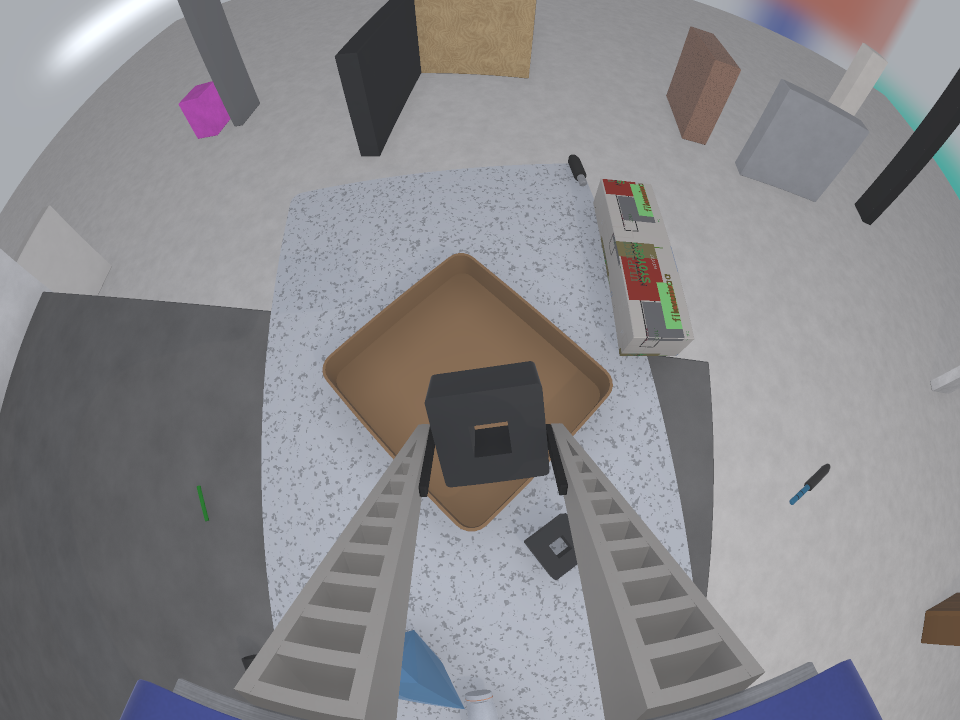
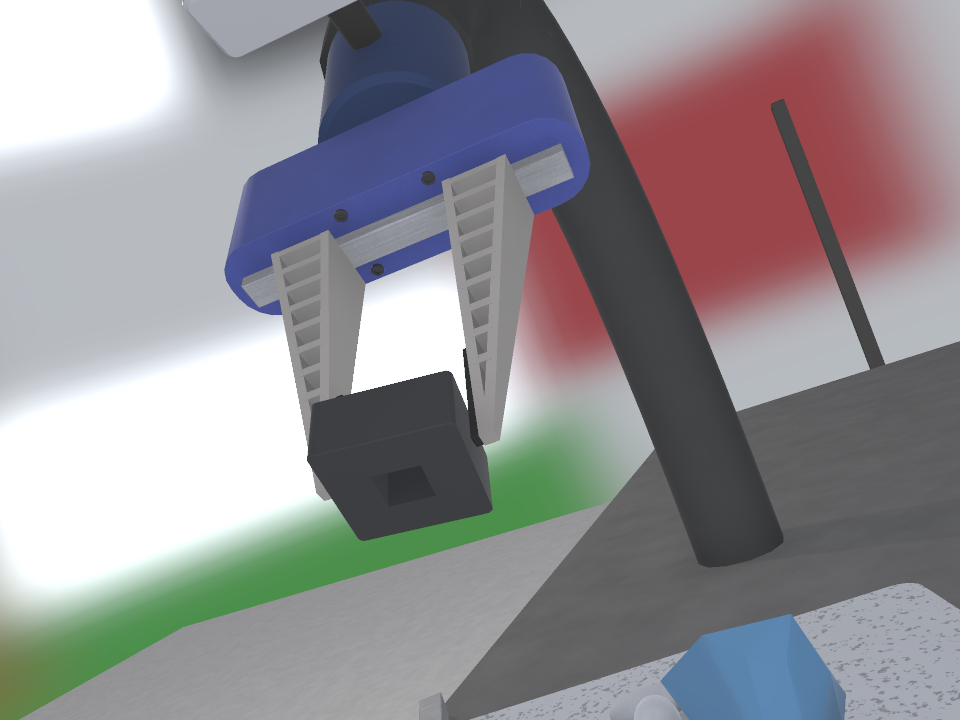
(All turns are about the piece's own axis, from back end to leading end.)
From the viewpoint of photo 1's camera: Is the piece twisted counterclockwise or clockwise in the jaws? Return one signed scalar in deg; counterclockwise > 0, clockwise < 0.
8.6
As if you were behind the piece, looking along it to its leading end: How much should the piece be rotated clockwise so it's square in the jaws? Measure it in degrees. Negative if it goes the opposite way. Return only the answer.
8.6
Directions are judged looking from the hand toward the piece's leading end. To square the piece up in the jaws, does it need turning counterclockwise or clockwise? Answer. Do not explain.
clockwise
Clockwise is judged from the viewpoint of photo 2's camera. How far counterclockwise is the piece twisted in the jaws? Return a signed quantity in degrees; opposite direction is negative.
-8.6
